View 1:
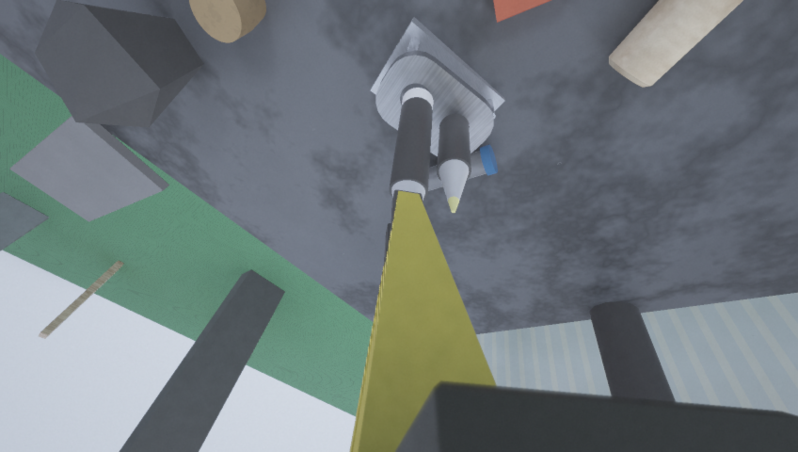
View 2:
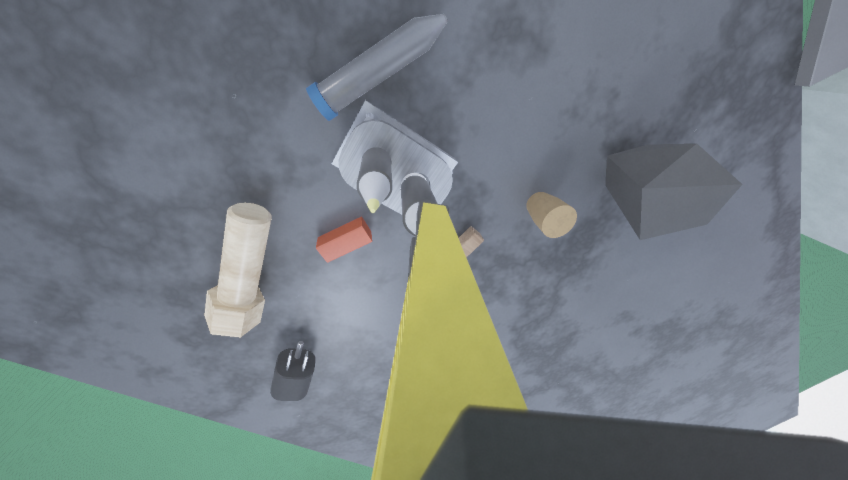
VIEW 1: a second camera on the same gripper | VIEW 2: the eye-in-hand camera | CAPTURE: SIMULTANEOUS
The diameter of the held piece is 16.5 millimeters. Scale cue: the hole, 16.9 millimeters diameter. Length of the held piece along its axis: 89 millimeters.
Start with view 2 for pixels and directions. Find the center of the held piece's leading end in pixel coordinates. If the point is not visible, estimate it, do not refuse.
(414, 186)
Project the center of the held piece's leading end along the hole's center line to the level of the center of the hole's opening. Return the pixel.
(414, 185)
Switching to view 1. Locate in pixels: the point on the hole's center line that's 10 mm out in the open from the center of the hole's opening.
(413, 108)
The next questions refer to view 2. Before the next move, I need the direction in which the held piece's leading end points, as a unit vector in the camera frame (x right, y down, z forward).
[-0.08, -0.37, 0.93]
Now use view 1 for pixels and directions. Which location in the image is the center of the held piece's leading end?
(417, 101)
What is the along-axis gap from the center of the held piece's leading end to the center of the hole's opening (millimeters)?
1.2 mm
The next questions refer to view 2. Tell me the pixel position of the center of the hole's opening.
(416, 186)
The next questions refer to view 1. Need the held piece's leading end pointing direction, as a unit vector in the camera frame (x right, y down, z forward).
[0.10, -0.84, 0.54]
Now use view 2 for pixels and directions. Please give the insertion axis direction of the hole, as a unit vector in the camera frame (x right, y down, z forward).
[-0.11, -0.49, 0.86]
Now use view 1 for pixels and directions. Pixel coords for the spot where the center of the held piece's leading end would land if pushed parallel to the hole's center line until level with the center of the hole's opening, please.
(418, 100)
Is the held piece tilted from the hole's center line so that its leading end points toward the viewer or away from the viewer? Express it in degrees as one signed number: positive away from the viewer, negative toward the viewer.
-8
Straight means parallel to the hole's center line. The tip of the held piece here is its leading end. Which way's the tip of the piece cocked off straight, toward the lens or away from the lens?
Toward
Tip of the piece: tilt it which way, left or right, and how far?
3° to the right
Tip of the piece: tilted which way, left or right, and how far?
3° to the left
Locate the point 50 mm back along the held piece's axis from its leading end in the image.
(410, 169)
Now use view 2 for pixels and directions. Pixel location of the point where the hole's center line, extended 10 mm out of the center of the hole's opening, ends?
(418, 192)
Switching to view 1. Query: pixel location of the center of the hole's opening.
(415, 99)
